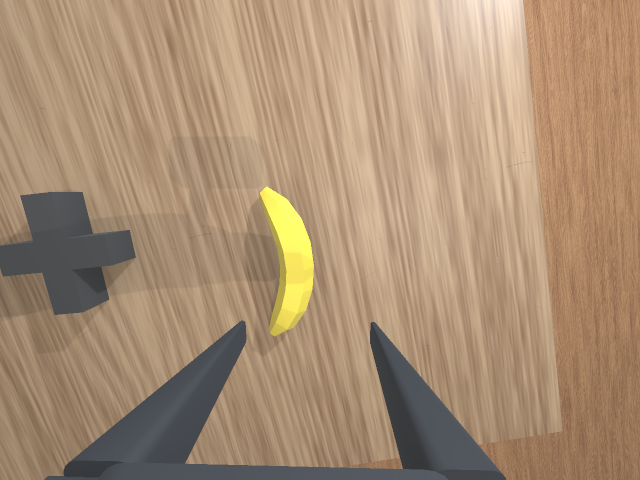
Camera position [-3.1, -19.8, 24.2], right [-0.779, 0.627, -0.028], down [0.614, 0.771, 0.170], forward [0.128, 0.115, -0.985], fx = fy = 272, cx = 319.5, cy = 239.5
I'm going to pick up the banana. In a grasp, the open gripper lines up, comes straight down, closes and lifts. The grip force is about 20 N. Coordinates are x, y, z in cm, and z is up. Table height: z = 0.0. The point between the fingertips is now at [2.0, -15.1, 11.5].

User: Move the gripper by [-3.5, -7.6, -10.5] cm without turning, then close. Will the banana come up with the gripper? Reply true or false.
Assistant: false

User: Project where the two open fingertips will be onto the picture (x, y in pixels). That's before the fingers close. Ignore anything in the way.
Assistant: [253, 178] and [328, 178]
